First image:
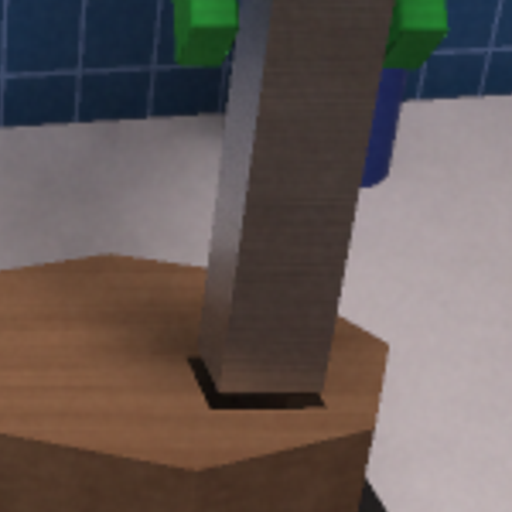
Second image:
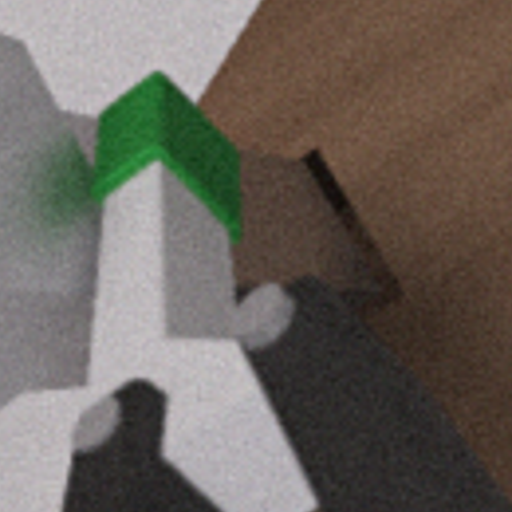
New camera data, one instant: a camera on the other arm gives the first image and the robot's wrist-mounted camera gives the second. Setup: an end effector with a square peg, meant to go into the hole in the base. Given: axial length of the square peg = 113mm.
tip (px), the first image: [257, 374]
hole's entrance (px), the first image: [254, 381]
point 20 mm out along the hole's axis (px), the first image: [267, 293]
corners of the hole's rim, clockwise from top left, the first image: [185, 356], [295, 356], [327, 408], [209, 408]
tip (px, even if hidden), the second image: [285, 266]
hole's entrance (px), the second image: [292, 265]
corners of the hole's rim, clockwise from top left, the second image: [186, 240], [316, 146], [405, 293], [267, 386]
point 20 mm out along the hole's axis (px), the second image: [233, 261]
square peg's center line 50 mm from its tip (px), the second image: [117, 256]
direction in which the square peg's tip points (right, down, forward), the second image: [0.43, 0.18, 0.88]
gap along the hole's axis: 2 mm
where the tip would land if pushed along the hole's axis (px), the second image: [290, 267]
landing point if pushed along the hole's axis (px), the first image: [256, 381]
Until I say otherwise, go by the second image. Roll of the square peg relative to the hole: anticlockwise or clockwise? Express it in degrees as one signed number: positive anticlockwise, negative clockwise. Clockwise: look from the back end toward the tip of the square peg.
0
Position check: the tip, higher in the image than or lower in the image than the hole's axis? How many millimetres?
0 mm
